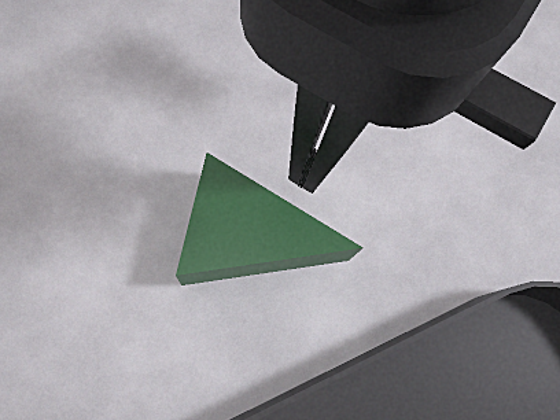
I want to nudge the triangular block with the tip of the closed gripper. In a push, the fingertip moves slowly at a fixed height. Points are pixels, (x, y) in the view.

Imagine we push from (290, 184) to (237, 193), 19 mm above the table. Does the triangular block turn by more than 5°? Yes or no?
Yes
